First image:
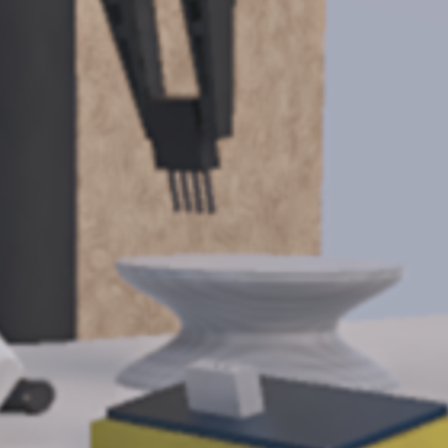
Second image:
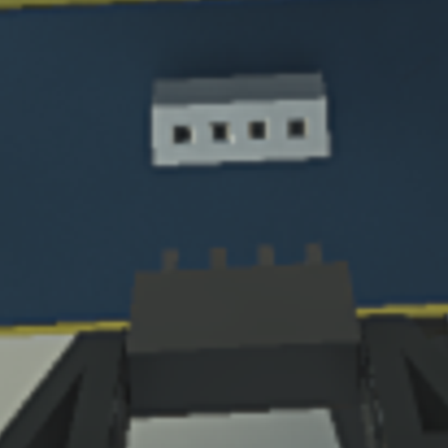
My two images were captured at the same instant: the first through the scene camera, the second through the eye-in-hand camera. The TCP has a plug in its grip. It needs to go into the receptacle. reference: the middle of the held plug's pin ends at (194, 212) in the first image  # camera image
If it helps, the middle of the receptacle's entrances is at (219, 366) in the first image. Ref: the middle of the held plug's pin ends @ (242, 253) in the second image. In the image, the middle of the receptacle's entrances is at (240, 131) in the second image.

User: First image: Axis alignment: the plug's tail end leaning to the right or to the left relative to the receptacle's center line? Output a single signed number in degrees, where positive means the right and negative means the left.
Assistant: 0
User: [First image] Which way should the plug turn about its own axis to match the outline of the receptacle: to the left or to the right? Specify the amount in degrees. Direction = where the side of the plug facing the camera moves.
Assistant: 0°
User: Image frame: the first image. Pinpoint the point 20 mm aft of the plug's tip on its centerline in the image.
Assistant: (182, 137)
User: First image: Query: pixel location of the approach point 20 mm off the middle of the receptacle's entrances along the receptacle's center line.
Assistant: (207, 294)
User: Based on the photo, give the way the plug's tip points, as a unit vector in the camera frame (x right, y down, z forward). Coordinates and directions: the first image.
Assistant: [0.15, 0.93, 0.32]
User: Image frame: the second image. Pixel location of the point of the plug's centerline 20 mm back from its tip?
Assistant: (243, 332)
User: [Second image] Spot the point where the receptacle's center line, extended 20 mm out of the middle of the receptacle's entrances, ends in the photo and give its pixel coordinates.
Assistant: (240, 183)
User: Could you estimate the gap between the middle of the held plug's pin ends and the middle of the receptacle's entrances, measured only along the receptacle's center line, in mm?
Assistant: 42.0
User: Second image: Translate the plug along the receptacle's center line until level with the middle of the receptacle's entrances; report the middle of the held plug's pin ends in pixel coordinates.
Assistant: (240, 132)
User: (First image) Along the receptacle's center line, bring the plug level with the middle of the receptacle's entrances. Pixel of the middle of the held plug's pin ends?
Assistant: (219, 366)
